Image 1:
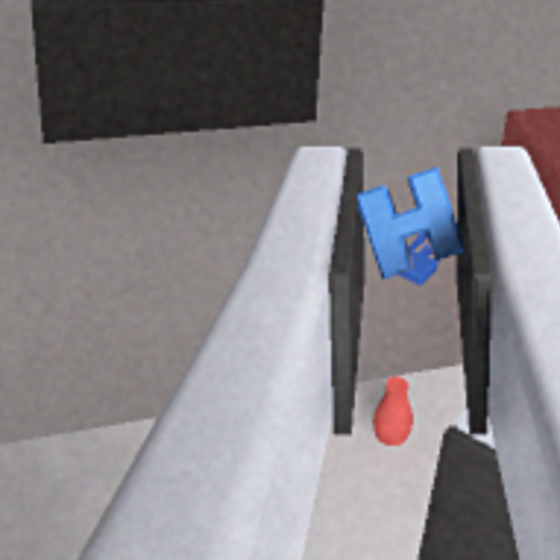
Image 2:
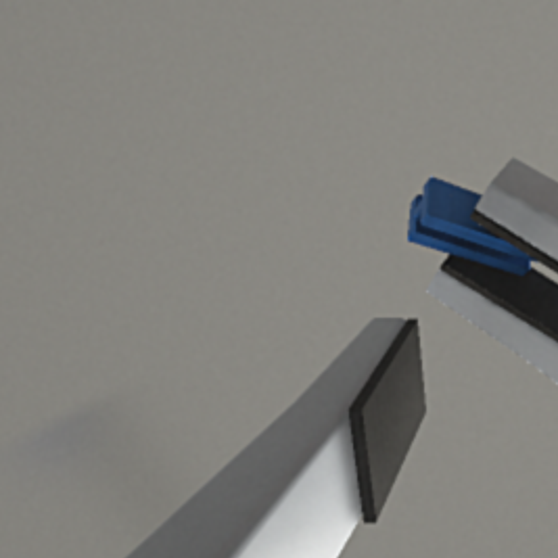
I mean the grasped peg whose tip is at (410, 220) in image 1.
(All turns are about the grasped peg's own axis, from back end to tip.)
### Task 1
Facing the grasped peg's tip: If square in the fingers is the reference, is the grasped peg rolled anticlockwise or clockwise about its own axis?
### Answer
Clockwise
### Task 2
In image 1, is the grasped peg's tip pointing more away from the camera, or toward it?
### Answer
Away
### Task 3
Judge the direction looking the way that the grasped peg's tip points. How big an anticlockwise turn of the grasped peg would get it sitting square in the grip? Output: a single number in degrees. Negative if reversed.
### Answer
-18.9
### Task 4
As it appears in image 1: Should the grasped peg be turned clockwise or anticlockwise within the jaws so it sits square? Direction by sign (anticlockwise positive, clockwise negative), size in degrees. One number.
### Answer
-18.9
